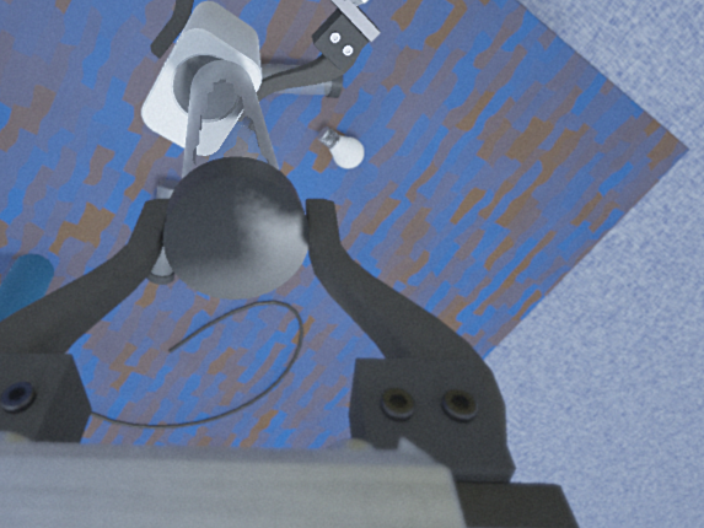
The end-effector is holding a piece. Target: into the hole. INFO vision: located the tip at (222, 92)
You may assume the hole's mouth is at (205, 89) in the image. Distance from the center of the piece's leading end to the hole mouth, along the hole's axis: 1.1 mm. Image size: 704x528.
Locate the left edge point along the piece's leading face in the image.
(194, 86)

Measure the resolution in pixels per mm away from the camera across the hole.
2.4

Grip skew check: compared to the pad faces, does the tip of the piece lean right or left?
left

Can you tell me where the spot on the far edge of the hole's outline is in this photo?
(200, 119)

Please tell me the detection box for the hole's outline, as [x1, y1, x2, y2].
[172, 55, 238, 120]

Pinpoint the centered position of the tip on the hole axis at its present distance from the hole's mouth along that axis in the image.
(205, 90)

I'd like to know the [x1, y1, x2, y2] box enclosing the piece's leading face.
[194, 62, 250, 119]

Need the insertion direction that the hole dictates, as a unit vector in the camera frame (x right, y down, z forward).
[-0.02, -0.54, 0.84]

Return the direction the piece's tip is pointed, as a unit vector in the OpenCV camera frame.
[-0.09, -0.51, 0.86]

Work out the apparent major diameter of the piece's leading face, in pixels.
57

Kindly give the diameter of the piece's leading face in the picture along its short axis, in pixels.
56

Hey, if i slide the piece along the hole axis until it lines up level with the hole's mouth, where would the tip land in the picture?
(222, 91)

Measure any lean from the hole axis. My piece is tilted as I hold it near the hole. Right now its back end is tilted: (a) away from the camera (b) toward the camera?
b

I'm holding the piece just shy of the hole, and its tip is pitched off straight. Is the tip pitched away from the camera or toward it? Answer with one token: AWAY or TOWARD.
AWAY
